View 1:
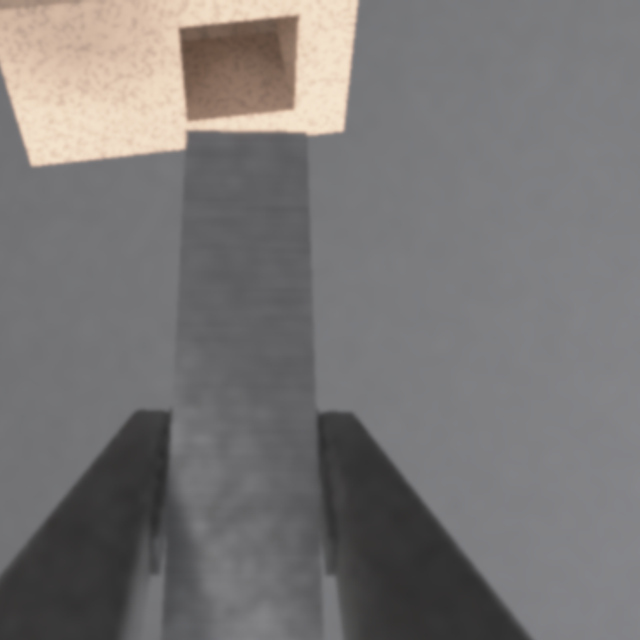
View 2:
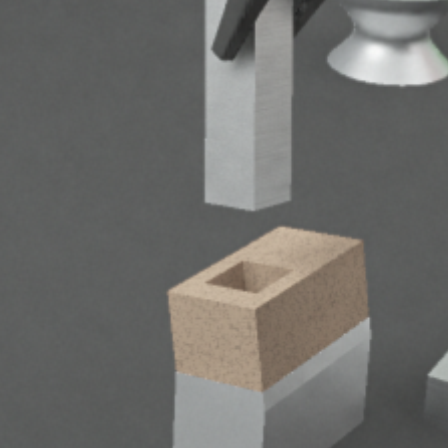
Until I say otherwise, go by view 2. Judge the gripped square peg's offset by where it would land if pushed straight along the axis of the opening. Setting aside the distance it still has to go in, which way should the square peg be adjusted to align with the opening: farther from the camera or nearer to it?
Nearer
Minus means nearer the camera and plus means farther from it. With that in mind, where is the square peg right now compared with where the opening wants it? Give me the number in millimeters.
+1.3 mm
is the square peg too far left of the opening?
no
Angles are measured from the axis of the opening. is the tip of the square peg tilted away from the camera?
no
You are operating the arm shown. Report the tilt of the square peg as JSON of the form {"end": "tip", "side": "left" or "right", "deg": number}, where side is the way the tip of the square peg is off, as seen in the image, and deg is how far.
{"end": "tip", "side": "left", "deg": 5.6}
